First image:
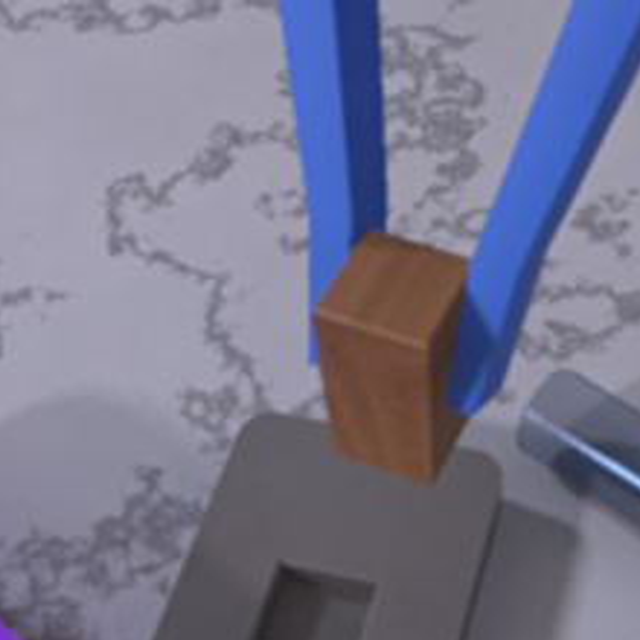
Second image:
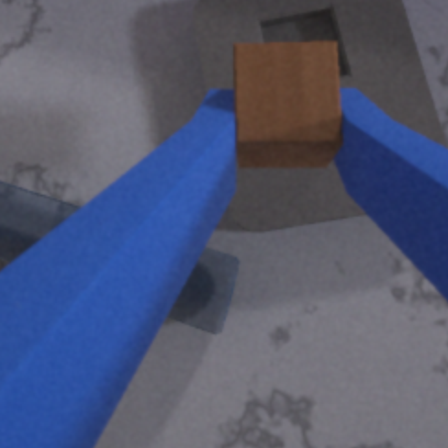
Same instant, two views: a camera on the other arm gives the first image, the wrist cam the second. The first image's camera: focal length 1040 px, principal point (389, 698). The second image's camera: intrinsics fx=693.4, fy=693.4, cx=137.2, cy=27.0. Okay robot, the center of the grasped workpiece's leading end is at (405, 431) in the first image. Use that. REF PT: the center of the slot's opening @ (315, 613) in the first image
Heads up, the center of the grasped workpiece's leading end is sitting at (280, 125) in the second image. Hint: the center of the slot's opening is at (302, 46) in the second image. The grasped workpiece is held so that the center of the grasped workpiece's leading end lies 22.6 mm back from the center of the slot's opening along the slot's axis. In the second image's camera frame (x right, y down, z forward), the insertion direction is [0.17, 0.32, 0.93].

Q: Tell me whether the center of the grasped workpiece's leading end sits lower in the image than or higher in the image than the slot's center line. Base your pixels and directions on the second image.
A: lower

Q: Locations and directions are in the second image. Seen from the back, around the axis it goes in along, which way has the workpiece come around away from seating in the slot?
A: Clockwise

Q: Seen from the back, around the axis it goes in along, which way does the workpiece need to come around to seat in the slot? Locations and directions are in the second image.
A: Counterclockwise

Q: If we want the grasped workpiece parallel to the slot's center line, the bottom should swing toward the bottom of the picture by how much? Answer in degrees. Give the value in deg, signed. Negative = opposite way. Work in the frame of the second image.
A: 0

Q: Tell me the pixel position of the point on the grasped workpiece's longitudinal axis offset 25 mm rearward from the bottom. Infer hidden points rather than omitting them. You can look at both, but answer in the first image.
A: (397, 299)

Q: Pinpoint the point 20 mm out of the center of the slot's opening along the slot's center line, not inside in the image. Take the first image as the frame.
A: (299, 543)

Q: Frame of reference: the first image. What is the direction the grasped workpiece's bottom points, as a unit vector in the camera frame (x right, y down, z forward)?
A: [0.06, 0.42, 0.90]

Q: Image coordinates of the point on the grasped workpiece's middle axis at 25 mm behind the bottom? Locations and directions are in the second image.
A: (285, 95)

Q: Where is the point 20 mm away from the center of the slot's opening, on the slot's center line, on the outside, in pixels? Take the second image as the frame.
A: (308, 17)

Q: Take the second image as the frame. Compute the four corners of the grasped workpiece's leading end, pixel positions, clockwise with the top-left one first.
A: (239, 88), (318, 87), (323, 165), (241, 165)

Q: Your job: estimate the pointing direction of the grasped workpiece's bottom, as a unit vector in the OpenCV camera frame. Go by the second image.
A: [0.16, 0.32, 0.93]

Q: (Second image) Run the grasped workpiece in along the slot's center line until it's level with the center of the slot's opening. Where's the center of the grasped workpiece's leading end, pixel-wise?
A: (277, 144)

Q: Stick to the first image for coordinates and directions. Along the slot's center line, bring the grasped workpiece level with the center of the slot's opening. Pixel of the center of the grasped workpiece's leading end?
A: (410, 521)

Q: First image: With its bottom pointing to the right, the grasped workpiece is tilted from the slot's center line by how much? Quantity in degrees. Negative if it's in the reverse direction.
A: 0
